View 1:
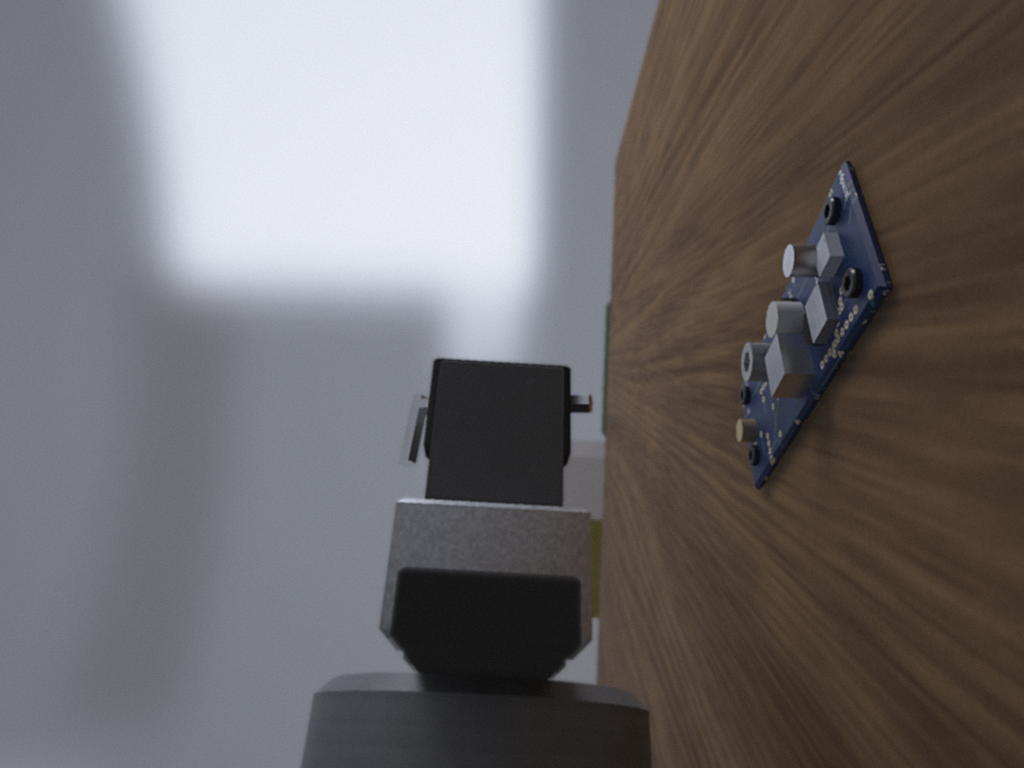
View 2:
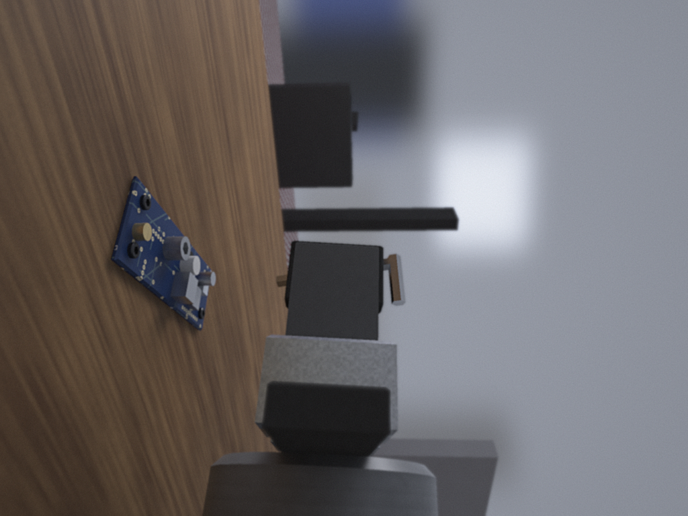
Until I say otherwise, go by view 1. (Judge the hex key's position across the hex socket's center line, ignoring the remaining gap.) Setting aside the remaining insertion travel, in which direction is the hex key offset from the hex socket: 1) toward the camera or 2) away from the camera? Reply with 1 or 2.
1

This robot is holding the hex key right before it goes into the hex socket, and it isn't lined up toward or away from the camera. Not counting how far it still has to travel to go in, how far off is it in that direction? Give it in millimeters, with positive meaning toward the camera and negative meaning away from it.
+7 mm

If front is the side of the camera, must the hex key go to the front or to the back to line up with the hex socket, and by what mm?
To the back, 7 mm.

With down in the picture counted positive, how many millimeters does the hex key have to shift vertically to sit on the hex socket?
-9 mm

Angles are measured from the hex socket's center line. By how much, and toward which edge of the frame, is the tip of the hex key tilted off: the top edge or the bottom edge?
3.7° toward the top edge

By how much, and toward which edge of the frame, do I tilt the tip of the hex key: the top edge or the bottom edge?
3.7° toward the bottom edge

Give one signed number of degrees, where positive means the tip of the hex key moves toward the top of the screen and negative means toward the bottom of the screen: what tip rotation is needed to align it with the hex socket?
-3.7

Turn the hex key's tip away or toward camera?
away

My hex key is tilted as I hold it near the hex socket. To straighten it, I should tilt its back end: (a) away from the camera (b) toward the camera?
b
